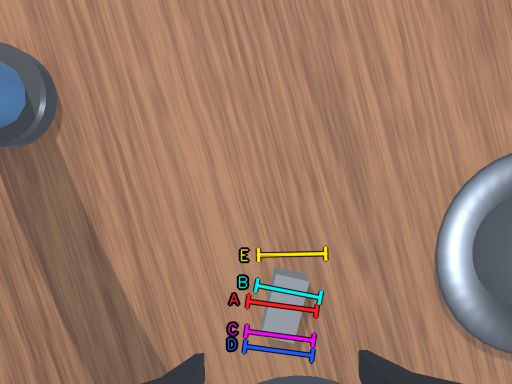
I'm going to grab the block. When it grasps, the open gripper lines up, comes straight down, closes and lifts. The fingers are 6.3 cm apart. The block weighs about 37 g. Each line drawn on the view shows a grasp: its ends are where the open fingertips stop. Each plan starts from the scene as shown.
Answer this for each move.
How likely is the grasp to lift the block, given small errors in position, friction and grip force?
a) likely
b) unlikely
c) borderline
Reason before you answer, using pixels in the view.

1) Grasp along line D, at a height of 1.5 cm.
Open fingertips: (244, 346) and (312, 355)
Way in: clear.
Between the pads: nothing. They close 0.7 cm to the side of it.
Answer: b

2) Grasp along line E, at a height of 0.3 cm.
Open fingertips: (258, 254) and (325, 253)
Way in: clear.
Between the pads: nothing. They close 0.7 cm to the side of it.
Answer: b
